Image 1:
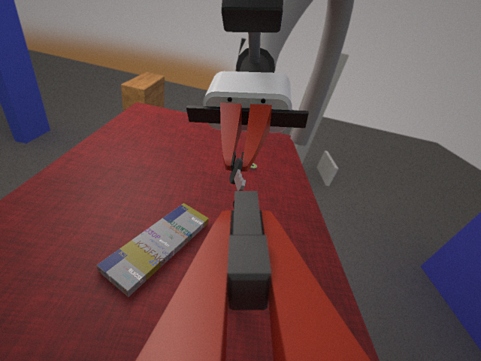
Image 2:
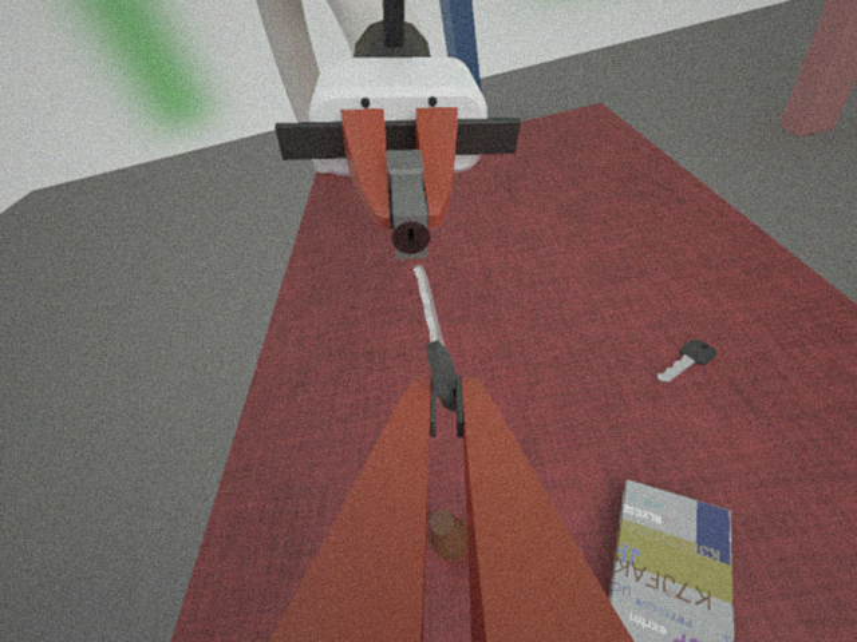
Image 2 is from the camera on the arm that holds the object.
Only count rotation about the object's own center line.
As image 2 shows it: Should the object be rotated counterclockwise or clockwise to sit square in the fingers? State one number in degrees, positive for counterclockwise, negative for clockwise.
-19
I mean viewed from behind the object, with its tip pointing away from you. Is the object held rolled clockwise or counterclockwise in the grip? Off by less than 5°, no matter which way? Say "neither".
Counterclockwise
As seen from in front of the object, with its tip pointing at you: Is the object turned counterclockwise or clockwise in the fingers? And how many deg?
19° clockwise
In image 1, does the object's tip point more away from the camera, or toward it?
Toward
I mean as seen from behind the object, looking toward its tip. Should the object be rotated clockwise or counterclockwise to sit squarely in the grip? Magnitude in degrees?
19° clockwise
